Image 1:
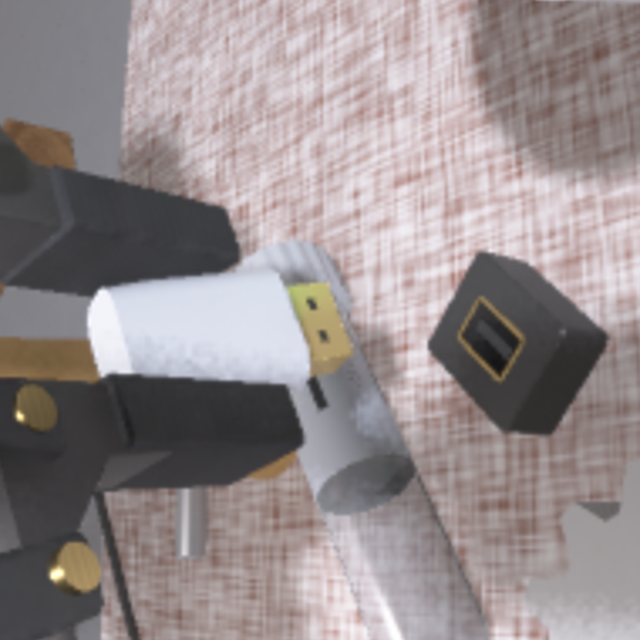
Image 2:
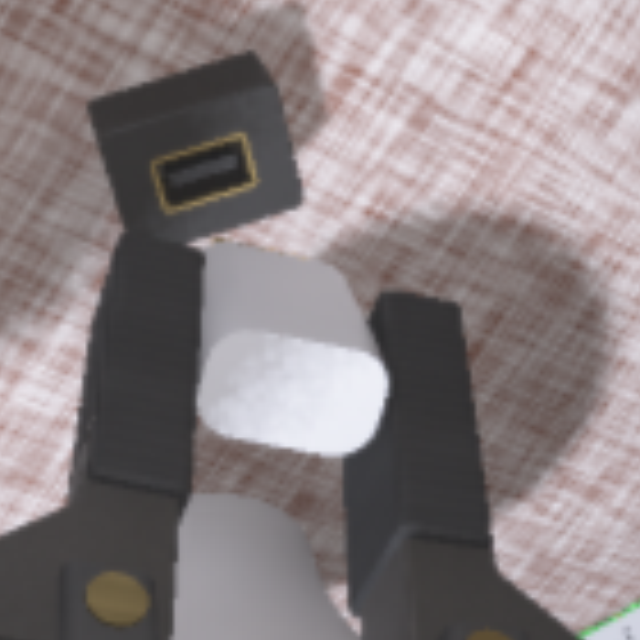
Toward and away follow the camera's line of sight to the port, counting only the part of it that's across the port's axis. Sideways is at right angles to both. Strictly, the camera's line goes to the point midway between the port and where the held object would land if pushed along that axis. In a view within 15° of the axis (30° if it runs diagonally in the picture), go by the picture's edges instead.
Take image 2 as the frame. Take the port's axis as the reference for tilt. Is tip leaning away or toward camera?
away

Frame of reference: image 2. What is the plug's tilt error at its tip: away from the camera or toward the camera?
The tip is off by 14° away from the camera.

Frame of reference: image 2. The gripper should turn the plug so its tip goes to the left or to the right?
So the tip goes to the left.

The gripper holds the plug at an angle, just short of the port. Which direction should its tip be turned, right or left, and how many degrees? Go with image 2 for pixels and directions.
Left, 3 degrees

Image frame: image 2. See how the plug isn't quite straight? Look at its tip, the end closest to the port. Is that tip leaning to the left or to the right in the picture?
Right

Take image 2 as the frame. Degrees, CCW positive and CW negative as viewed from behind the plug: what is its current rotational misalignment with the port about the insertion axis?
-30°

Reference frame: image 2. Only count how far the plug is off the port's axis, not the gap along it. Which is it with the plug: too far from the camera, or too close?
Too close to the camera, 2.7 mm.

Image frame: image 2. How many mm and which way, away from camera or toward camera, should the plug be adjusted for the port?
2.7 mm away from the camera.
